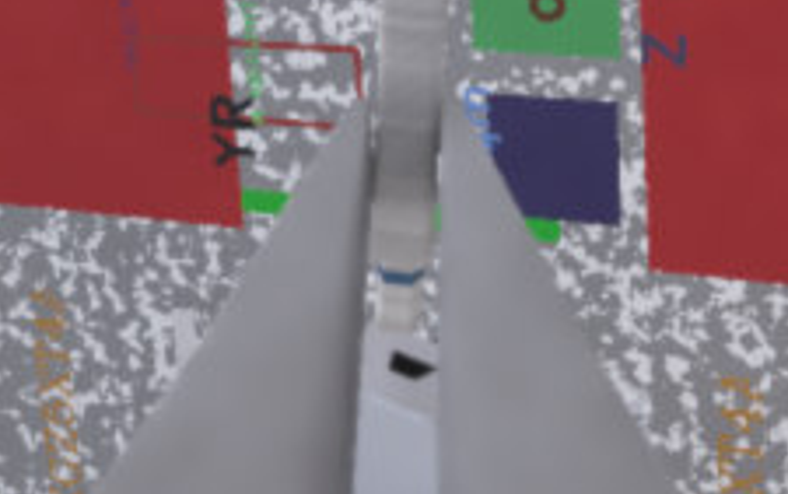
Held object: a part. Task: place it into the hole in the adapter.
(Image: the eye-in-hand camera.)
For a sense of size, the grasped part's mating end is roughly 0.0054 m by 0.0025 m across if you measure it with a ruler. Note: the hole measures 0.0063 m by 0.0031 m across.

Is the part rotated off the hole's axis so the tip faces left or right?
Left

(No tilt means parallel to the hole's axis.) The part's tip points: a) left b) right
a

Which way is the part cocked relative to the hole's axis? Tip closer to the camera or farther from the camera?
Farther

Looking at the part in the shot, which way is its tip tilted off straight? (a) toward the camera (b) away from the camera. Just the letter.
b

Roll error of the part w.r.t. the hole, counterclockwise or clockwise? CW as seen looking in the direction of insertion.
Counterclockwise

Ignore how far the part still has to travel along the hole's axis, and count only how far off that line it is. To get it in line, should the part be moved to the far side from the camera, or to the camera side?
To the far side from the camera, 4 mm.

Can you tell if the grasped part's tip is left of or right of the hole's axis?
Left

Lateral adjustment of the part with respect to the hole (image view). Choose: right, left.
Right
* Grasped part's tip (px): (395, 328)
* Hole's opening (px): (408, 367)
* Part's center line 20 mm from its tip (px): (404, 186)
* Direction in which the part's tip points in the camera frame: [-0.06, 0.89, 0.45]
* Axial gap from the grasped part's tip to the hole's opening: 9 mm
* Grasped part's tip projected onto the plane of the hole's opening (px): (398, 391)
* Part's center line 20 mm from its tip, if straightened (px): (389, 183)
